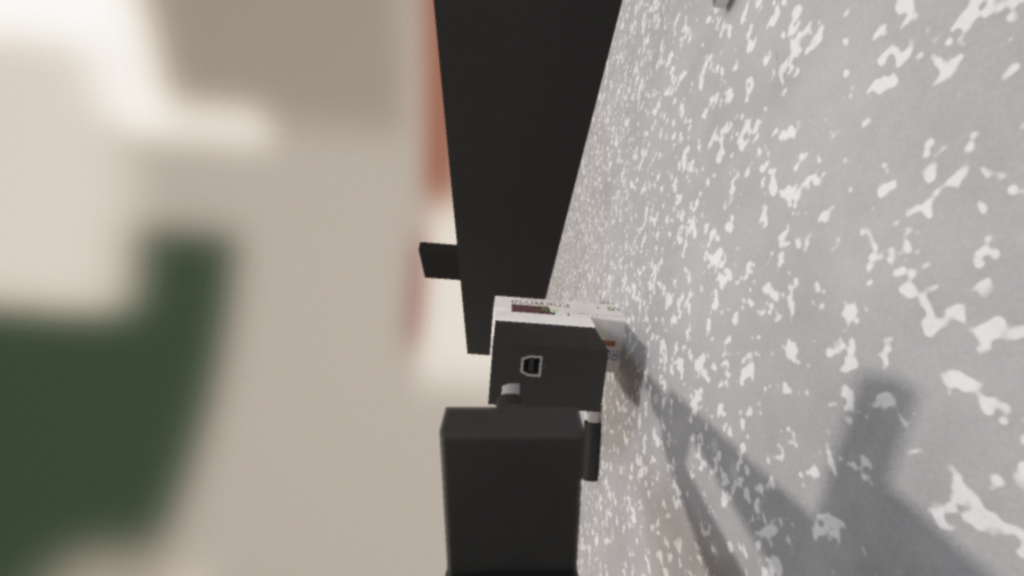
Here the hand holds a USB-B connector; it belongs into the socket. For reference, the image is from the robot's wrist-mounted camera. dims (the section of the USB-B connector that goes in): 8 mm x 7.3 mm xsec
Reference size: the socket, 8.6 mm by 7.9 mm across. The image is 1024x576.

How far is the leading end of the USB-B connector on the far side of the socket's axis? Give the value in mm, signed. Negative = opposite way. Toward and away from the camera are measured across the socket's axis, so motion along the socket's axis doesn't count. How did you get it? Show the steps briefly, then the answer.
Tip at (510, 391), socket at (531, 365)
Gap along the axis ≈ 27.7 mm
Pushed straight in, it lands at (510, 365)
Its miss has a component of 1.2 px nearer to the camera
Scale that way ≈ 1.92 px/mm
Offset = 1.2 / 1.92 = 0.6 mm
=> -0.6
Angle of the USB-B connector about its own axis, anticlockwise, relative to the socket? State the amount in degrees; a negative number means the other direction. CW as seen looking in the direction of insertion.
+4
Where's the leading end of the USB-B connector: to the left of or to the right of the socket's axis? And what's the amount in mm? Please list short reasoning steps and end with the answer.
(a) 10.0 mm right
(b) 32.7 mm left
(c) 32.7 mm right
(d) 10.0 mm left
Tip at (510, 391), socket at (531, 365)
Gap along the axis ≈ 27.7 mm
Pushed straight in, it lands at (510, 365)
Its miss has a component of 20.6 px to the left
Scale that way ≈ 2.06 px/mm
Offset = 20.6 / 2.06 = 10.0 mm
=> d
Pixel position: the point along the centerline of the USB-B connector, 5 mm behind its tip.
(510, 398)
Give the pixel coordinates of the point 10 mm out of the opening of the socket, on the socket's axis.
(532, 374)
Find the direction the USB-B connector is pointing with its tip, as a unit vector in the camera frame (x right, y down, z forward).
[0.00, -0.30, 0.96]
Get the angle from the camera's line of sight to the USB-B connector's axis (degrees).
31 deg
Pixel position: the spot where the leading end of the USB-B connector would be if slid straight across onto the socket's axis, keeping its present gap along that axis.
(534, 391)
